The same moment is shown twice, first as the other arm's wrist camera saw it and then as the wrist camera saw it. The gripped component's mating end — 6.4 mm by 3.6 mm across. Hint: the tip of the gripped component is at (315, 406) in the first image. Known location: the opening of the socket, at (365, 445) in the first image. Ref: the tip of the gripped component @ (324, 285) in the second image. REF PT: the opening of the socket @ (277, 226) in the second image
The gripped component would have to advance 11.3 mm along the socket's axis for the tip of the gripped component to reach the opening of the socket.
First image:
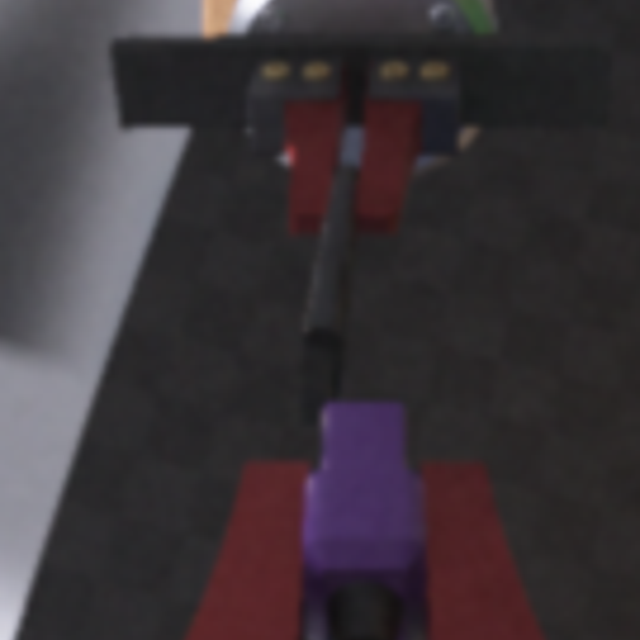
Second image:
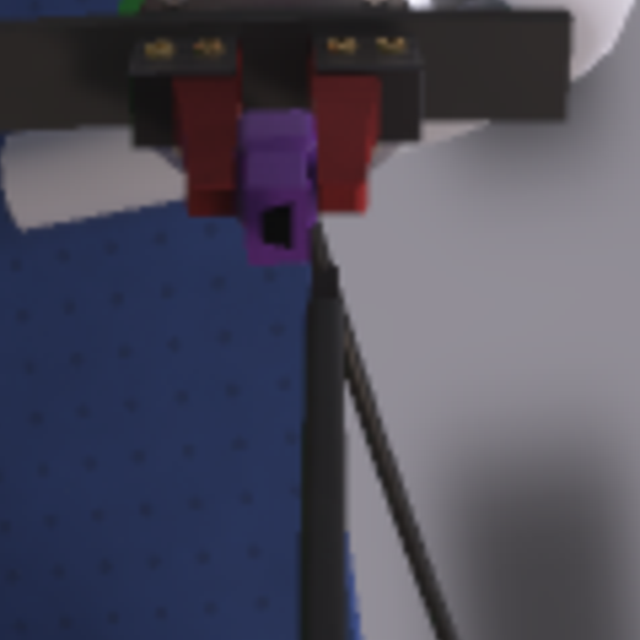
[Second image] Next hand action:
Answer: Tilt the gripped component's tail end 2° right and 5° closer to the camera, pivoting on its tip. Move the gripped component 5.8 mm left and 2.8 mm closer to the camera. Then push it straight in.

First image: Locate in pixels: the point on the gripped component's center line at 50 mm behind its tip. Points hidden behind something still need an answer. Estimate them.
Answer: (339, 244)

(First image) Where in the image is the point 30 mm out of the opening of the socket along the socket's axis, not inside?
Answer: (365, 306)

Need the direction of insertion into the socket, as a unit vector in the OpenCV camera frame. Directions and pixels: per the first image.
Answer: [0.00, 0.51, -0.86]

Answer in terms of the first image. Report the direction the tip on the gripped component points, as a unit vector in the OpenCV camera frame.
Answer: [-0.04, 0.43, -0.90]

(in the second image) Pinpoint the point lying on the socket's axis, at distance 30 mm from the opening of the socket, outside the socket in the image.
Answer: (278, 345)

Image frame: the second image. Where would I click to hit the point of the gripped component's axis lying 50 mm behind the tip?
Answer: (322, 576)

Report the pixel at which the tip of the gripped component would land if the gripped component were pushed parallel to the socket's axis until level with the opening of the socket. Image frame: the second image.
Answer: (321, 243)

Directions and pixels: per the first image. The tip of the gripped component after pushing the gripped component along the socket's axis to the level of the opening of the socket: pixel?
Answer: (312, 464)
